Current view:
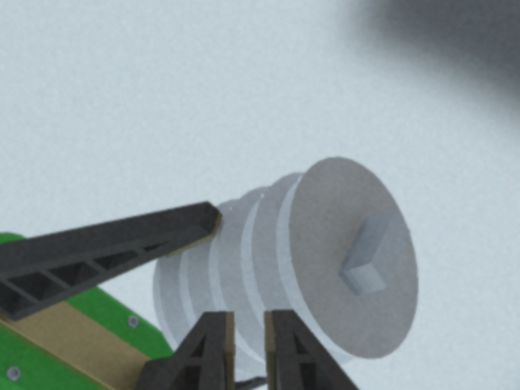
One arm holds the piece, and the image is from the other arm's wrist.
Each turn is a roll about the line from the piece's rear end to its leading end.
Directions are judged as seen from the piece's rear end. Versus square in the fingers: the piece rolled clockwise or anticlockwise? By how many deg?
anticlockwise, 12 deg
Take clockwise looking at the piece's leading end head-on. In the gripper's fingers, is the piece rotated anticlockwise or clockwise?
clockwise
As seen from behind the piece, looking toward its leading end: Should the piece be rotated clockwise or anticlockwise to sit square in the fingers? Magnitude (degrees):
clockwise, 12 deg
